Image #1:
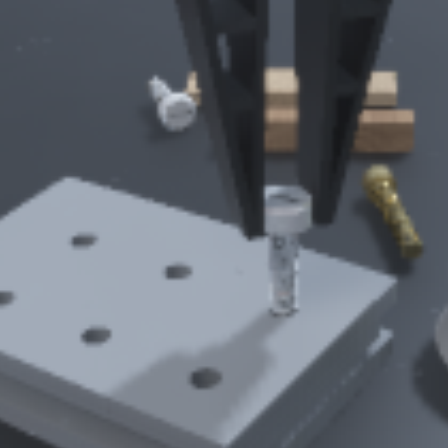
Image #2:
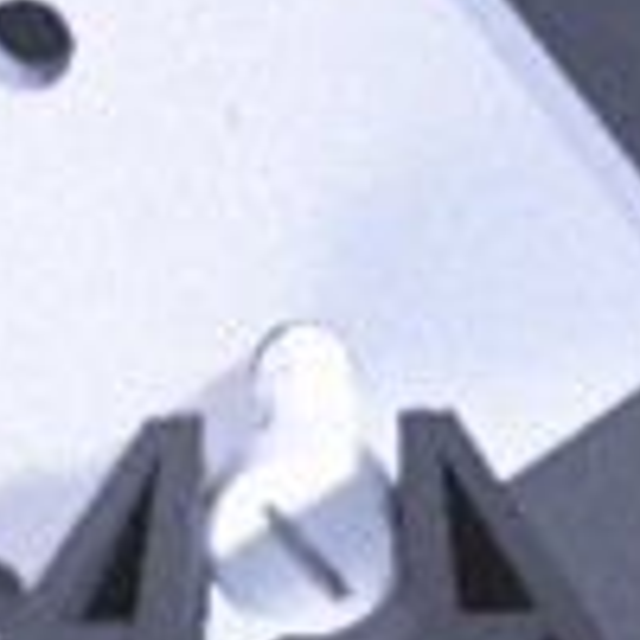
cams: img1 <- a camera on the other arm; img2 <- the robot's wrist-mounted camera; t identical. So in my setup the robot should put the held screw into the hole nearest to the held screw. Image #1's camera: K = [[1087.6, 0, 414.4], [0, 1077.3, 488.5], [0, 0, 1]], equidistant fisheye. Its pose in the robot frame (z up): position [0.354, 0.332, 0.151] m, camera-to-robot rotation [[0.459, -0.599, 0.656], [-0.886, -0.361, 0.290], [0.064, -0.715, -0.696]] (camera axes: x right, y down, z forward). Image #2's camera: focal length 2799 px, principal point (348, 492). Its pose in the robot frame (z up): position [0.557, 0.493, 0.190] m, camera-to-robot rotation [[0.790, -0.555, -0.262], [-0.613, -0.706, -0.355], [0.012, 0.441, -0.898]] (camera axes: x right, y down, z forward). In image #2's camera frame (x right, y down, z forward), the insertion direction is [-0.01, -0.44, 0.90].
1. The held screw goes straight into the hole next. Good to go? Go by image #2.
Yes. It's lined up and straight, so slide it straight in.

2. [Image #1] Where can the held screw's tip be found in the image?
(284, 307)

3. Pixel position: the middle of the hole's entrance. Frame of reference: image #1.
(283, 308)

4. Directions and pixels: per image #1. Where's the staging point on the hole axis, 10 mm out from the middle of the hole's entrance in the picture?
(282, 268)

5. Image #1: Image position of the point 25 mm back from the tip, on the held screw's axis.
(283, 204)

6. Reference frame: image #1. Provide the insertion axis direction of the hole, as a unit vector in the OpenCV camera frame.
[-0.06, 0.71, 0.70]

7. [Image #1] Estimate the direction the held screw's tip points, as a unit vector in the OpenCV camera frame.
[-0.06, 0.71, 0.70]

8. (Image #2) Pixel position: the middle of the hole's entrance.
(301, 366)

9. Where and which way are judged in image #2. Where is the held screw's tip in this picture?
(303, 367)

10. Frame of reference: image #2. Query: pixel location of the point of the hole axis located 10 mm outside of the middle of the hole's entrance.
(300, 430)

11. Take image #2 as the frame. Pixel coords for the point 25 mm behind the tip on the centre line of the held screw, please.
(303, 540)

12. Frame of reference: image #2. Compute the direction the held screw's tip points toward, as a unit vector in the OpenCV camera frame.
[-0.01, -0.44, 0.90]

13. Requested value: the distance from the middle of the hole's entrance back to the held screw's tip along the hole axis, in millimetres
0.2 mm

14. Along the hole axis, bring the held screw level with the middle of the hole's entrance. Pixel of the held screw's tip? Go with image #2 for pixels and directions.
(303, 366)

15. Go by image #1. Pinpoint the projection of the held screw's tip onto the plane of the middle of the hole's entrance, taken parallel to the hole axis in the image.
(284, 308)
